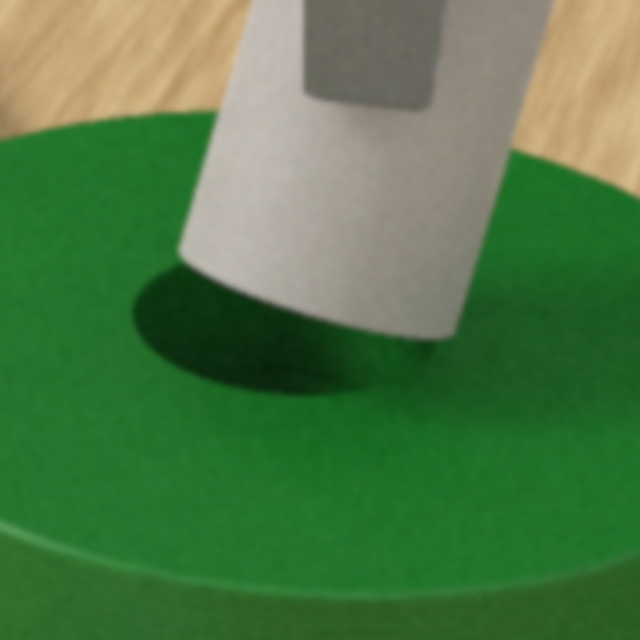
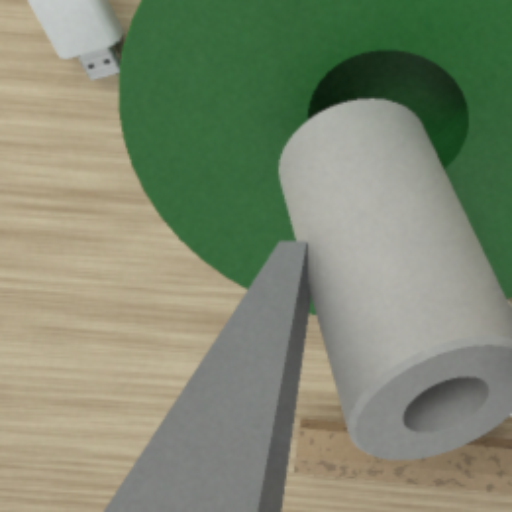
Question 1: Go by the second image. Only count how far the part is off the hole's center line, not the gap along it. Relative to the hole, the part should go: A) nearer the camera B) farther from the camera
A
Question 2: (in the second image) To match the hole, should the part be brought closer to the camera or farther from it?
Closer
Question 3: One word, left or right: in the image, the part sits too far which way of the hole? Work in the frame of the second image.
left
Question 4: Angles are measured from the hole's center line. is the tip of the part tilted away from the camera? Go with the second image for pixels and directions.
no
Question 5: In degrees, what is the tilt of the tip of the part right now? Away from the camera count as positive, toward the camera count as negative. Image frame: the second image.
-9°
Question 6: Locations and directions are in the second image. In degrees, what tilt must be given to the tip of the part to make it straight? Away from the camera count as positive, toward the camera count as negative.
+9°
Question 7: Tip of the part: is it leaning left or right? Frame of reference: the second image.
Left.
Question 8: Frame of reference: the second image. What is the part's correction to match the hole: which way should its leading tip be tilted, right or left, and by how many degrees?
Right, 19 degrees
